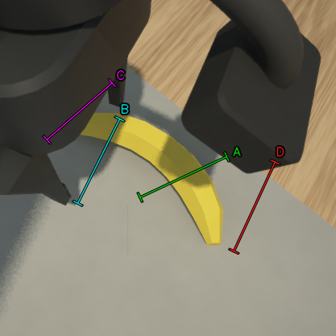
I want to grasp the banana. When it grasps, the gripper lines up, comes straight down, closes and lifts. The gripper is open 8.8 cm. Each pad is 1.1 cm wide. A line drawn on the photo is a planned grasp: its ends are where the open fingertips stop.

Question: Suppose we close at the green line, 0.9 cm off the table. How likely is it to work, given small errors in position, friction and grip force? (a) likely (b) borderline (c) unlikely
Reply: a
